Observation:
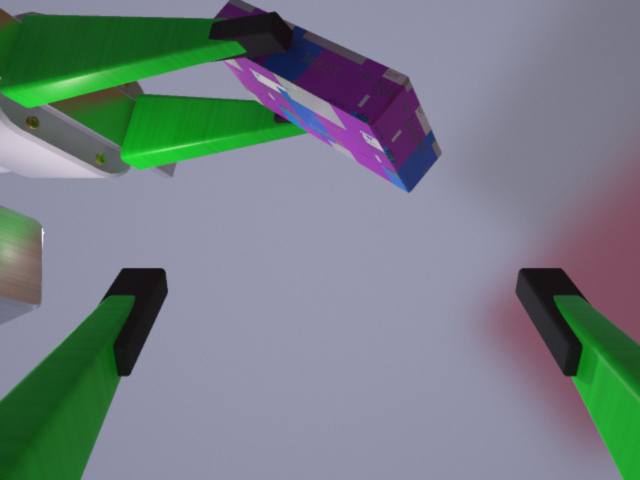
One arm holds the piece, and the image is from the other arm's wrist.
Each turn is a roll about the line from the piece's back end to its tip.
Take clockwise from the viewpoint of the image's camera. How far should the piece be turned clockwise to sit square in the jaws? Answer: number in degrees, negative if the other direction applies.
-6.9

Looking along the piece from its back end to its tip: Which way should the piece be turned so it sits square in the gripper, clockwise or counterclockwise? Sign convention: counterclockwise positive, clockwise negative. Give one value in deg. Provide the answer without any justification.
-6.9

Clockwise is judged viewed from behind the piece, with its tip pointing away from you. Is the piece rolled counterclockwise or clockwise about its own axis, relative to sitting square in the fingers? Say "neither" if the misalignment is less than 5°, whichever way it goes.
counterclockwise
